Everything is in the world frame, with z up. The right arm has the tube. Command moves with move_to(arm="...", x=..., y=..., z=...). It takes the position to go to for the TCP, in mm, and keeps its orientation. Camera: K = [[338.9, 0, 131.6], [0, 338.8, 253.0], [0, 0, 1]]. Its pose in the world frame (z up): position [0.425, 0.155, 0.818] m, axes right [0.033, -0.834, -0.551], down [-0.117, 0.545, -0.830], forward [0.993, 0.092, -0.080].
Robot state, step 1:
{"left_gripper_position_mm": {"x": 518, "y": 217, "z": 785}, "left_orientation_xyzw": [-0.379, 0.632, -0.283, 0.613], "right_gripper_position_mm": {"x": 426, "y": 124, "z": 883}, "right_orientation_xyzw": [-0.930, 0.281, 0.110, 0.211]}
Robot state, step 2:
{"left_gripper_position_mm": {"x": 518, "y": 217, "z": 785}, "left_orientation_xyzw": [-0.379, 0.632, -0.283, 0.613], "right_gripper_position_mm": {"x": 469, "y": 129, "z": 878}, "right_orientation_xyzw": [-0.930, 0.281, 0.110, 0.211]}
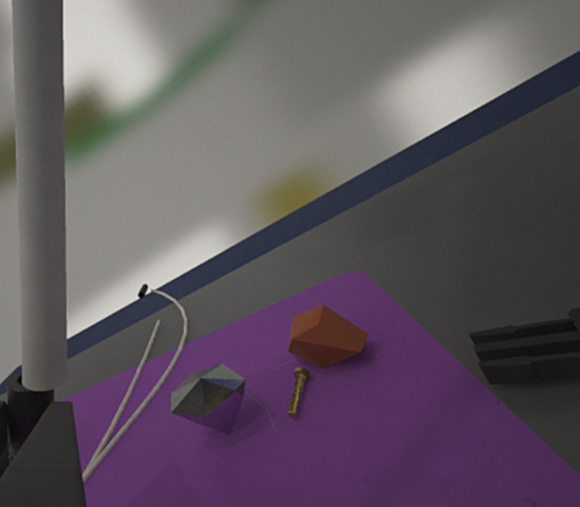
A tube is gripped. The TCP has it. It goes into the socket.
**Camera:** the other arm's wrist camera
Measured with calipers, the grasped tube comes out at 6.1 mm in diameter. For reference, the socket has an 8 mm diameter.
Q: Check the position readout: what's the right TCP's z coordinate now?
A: 878 mm
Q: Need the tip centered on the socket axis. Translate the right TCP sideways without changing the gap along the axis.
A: move_to(arm="right", x=519, y=145, z=889)
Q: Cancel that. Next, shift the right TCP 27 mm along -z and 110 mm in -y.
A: move_to(arm="right", x=469, y=19, z=851)
